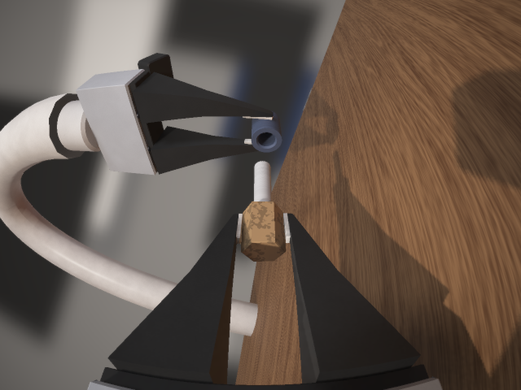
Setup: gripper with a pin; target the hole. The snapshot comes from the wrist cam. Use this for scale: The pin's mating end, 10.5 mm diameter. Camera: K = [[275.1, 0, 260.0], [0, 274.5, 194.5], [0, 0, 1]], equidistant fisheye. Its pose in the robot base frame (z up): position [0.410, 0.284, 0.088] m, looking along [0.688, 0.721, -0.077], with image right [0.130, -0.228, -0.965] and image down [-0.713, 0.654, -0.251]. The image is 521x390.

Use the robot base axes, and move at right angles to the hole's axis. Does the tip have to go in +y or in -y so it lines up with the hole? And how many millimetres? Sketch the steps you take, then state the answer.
Move right ≈ 3.3 mm, along [0.13, -0.25, -0.96]
Move away from the camera ≈ -0.7 mm, along [0.03, 0.97, -0.25]
y: 3.3 × -0.25 + -0.7 × 0.97 = -1.5 mm
=> -y, 1.5 mm
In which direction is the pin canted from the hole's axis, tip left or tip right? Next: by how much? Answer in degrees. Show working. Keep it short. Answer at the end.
Tip at (262, 166)
50 mm back along its center line: (263, 228)
If it were straight, that would be at (263, 228)
The difference has a component of 0.0 px right
At about 1.87 px/mm, that's 0.0 / 1.87 = 0.0 mm
Its back end leans asin(0.0 / 50) = 0° that way
=> 0°
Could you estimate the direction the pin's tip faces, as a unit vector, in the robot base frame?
[0.99, 0.00, 0.14]
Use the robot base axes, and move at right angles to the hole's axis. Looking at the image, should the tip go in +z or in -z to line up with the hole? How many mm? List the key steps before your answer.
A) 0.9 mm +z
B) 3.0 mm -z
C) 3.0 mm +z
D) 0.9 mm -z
Move right ≈ 3.3 mm, along [0.13, -0.25, -0.96]
Move away from the camera ≈ -0.7 mm, along [0.03, 0.97, -0.25]
z: 3.3 × -0.96 + -0.7 × -0.25 = -3.0 mm
=> B
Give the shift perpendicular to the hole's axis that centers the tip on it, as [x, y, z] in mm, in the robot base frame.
[0.4, -1.5, -2.9]
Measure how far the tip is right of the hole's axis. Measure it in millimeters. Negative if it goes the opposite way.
-3.3
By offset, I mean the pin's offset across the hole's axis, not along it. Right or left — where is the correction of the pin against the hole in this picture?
Right
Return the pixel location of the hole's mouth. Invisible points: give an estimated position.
(266, 140)
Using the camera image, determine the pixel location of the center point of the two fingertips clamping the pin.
(263, 216)
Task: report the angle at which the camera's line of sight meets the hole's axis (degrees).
36°
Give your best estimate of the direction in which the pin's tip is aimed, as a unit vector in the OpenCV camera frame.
[0.00, -0.74, 0.67]
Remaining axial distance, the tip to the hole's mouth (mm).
27.2 mm
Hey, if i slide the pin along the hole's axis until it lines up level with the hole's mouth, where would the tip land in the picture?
(262, 141)
